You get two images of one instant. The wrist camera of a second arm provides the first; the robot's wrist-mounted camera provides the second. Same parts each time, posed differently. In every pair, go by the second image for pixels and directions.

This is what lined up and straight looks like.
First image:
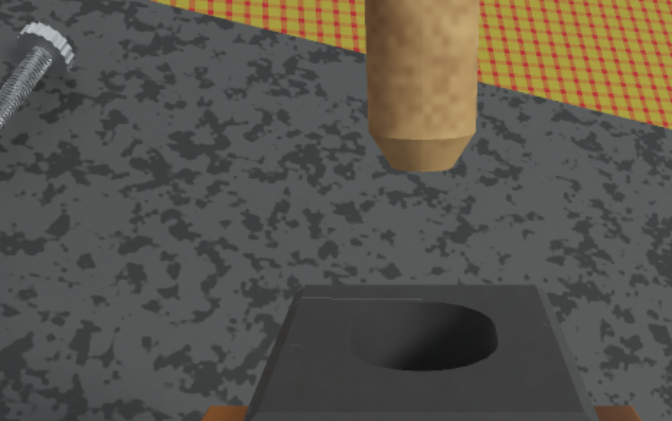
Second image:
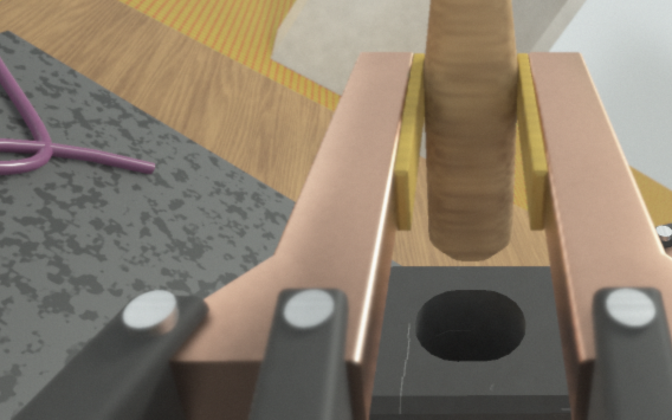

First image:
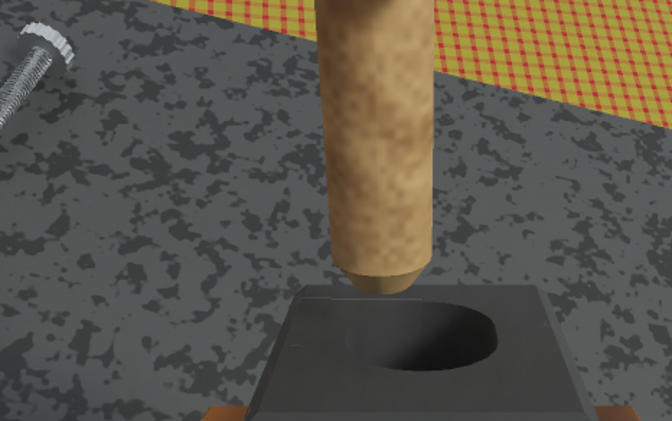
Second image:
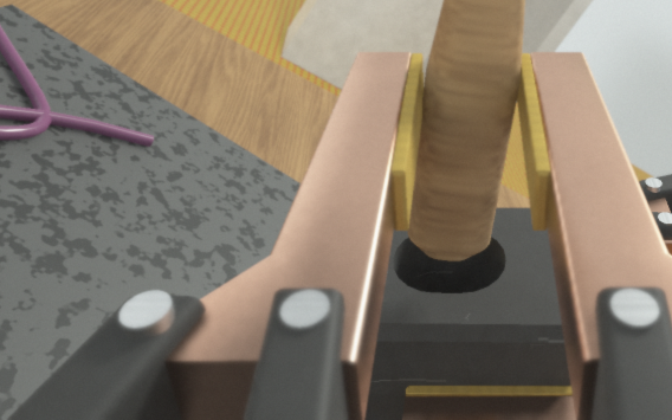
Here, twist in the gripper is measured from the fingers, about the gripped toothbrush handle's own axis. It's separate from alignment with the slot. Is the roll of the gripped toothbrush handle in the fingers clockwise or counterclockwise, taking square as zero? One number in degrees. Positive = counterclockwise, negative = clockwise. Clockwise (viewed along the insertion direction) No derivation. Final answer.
0

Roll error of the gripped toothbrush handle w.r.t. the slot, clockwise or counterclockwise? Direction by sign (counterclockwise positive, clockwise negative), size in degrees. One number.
1

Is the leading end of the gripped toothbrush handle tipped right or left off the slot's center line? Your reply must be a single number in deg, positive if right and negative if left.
-8

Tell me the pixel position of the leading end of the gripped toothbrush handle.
(446, 247)

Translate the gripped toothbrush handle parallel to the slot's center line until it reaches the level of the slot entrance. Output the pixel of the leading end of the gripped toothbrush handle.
(447, 275)

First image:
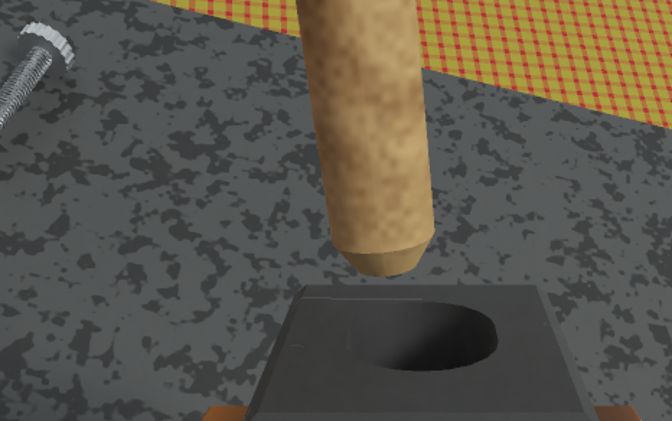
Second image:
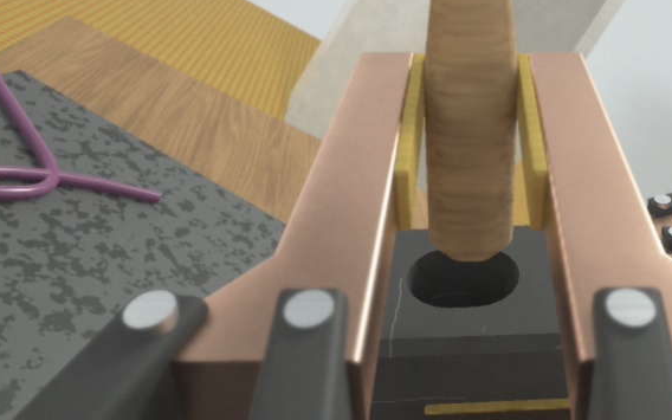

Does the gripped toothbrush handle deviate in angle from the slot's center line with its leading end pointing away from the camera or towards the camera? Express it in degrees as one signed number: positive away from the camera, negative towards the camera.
5

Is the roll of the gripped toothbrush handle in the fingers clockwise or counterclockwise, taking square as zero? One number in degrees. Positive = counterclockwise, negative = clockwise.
0

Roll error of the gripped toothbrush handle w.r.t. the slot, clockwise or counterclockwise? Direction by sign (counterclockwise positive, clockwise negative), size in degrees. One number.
0

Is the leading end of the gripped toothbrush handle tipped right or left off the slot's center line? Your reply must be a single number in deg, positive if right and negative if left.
-2

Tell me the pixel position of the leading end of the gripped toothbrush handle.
(470, 248)

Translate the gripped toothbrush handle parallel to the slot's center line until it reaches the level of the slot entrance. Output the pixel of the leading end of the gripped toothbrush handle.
(472, 288)

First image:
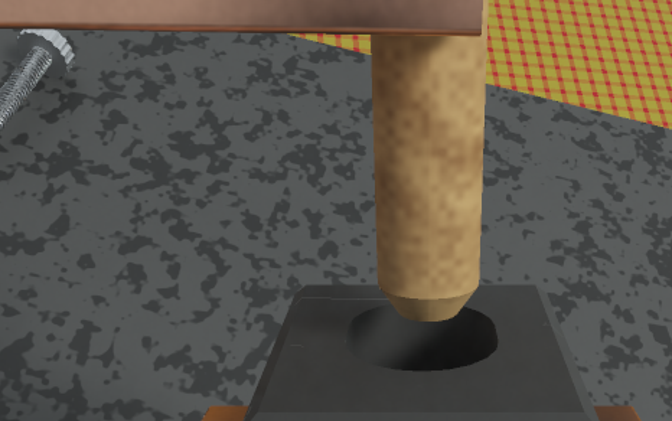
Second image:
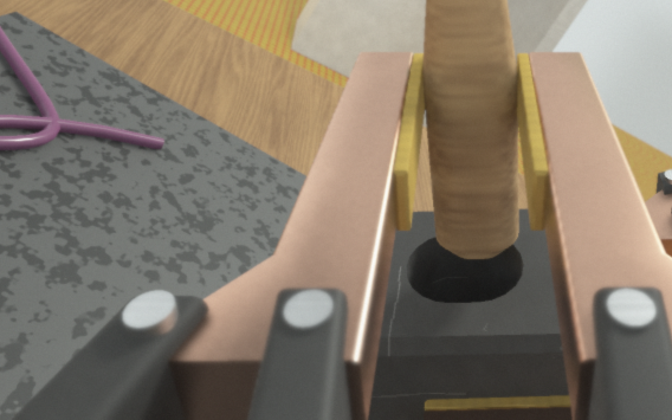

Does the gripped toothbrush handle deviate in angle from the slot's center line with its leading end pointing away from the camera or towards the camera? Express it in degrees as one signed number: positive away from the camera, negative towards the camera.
0

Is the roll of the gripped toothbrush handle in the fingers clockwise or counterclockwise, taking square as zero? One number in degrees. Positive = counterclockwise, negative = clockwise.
-1

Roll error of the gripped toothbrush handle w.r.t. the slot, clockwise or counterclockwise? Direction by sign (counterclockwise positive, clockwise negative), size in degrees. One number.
0

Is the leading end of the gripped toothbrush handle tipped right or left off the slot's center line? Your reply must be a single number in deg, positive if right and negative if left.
0

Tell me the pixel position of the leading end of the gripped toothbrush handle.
(477, 245)

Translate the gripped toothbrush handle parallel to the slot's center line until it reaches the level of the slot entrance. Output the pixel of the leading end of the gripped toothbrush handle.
(478, 262)

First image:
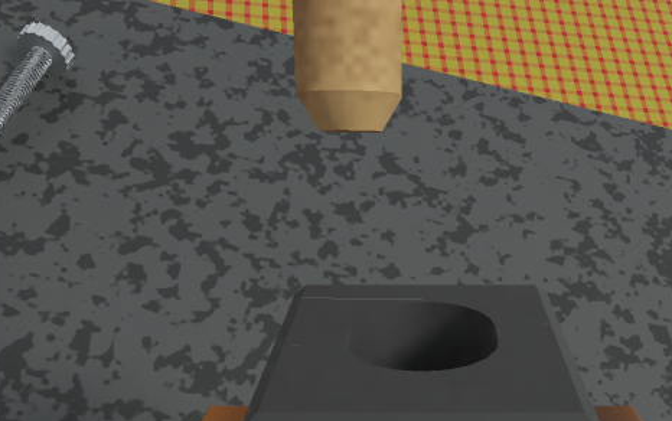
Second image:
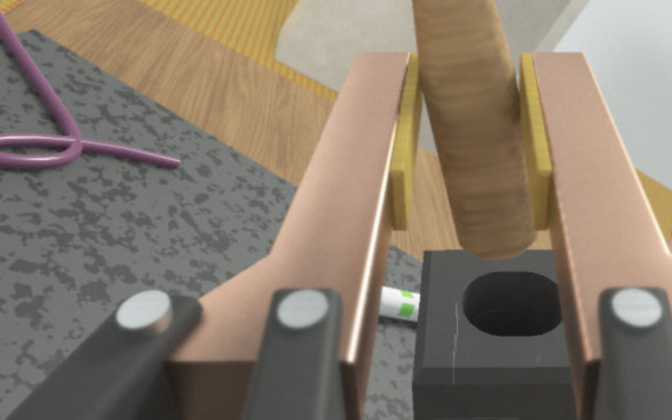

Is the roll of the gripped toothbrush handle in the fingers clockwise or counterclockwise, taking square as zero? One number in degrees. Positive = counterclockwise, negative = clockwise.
0

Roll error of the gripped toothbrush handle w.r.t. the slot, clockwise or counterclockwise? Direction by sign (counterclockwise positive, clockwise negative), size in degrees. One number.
0

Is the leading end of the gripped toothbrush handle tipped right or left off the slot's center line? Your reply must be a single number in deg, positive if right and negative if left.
10

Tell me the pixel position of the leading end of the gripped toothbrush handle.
(502, 246)

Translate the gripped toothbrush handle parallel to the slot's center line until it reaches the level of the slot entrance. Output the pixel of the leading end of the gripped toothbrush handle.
(499, 332)

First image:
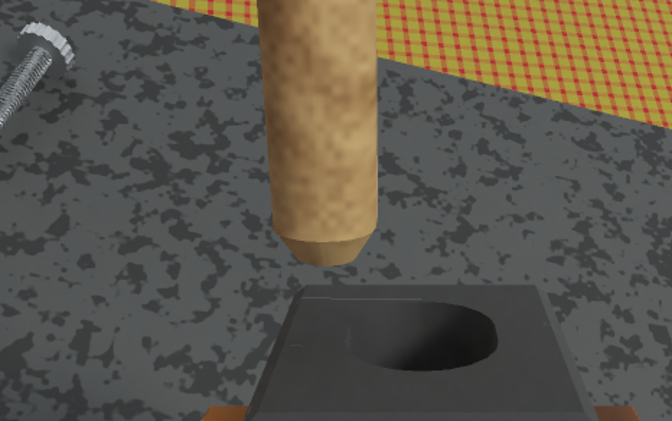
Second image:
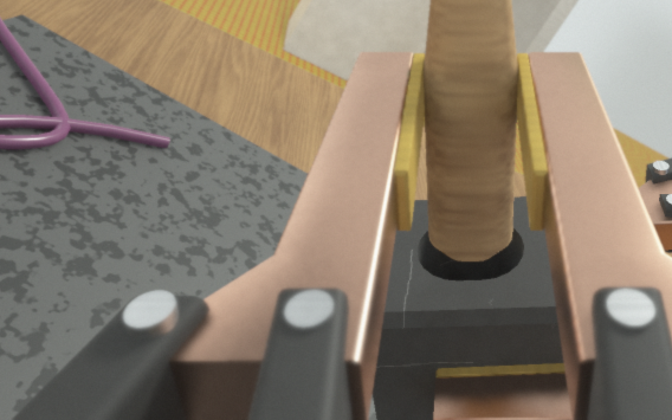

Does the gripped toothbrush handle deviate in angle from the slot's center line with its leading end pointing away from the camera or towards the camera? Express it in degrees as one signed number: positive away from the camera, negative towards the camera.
-1

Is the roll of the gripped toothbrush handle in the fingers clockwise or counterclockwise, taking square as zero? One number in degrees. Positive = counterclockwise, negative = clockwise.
0

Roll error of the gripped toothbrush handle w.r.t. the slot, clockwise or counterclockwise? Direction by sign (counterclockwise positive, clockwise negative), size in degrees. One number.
0

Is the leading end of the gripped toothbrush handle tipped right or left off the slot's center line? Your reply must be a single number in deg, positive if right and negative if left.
-2

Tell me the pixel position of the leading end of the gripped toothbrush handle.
(470, 248)

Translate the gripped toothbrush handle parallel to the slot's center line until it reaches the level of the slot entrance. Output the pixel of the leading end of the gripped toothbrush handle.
(472, 287)
